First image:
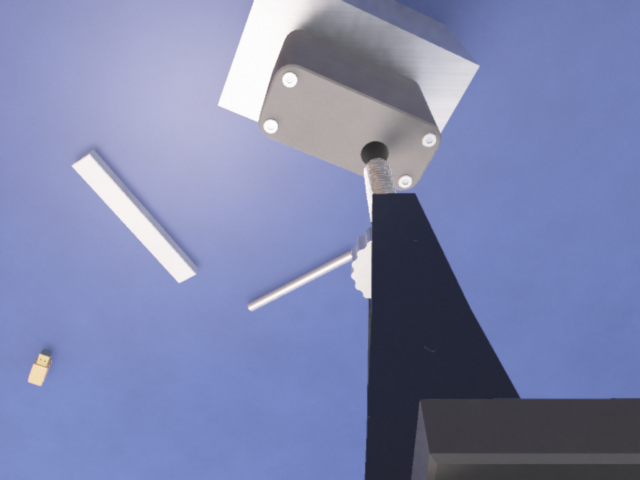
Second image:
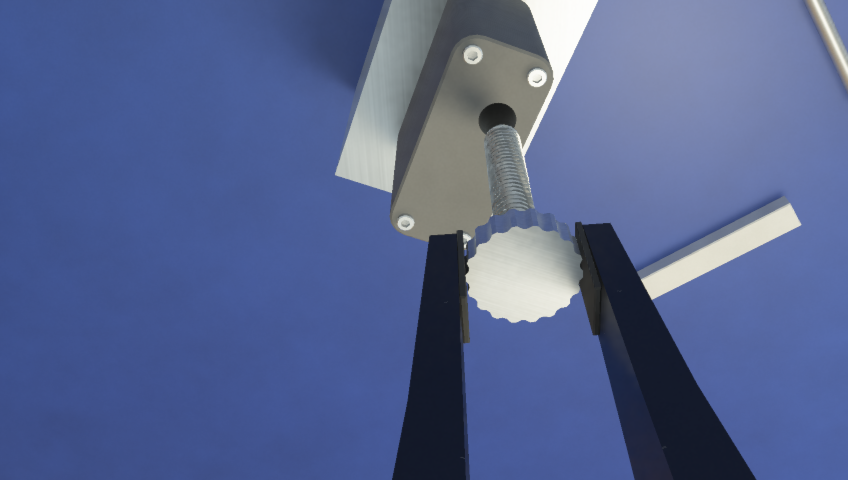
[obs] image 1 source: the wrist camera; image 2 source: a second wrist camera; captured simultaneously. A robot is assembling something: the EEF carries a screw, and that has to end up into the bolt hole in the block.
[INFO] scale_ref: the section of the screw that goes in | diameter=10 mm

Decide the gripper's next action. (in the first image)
It's lined up and straight, so slide it straight in.
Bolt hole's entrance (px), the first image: (374, 154)
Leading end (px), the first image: (377, 169)
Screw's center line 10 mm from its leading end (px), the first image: (379, 182)
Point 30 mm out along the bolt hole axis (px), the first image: (380, 189)
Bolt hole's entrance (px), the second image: (497, 120)
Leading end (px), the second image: (501, 140)
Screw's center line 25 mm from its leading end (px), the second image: (509, 183)
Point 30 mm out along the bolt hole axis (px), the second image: (505, 168)
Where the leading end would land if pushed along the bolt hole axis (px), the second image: (498, 120)
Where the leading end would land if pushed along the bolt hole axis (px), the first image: (374, 154)

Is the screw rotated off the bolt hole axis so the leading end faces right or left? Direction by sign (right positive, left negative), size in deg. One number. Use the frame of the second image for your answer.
0

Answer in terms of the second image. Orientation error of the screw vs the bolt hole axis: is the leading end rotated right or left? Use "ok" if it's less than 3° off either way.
ok
